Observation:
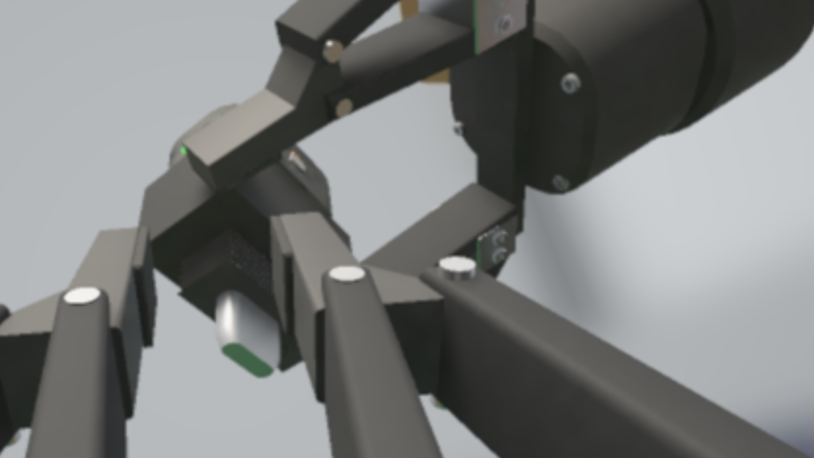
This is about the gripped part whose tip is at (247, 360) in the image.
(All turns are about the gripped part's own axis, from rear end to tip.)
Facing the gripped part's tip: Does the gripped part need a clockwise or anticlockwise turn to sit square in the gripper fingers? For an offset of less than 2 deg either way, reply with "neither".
clockwise
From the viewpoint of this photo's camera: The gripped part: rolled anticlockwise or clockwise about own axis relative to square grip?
anticlockwise
